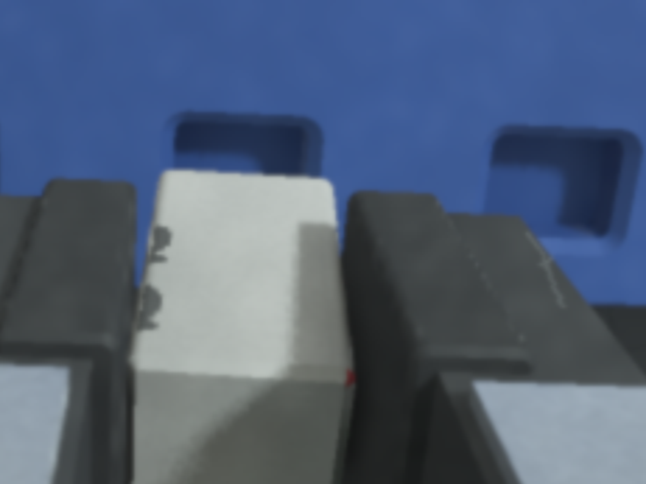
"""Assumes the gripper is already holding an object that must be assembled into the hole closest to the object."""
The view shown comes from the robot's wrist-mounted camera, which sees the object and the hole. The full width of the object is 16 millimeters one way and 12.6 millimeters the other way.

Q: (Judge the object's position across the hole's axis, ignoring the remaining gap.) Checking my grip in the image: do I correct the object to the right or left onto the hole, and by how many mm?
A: Right, 1 mm
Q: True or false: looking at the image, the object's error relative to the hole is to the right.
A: False
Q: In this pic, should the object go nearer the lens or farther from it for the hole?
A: Farther
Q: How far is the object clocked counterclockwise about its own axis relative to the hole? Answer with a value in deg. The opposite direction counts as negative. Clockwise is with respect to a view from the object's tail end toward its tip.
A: 0.0
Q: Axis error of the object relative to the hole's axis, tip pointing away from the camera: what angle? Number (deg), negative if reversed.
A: -8.8
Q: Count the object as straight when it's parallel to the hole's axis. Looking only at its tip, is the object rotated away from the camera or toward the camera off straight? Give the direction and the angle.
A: Toward the camera, 8.8°
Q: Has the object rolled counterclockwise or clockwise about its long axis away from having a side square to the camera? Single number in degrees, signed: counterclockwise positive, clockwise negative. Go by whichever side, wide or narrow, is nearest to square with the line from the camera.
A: -2.0
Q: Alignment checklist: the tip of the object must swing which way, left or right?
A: left
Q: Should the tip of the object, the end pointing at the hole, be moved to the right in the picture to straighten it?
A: No
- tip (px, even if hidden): [242, 230]
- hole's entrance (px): [239, 179]
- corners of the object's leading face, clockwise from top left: [168, 173], [323, 183], [312, 285], [164, 275]
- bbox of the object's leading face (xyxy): [164, 173, 323, 285]
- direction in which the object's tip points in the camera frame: [0.05, -0.50, 0.86]
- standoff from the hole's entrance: 33 mm
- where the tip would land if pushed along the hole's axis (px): [227, 142]
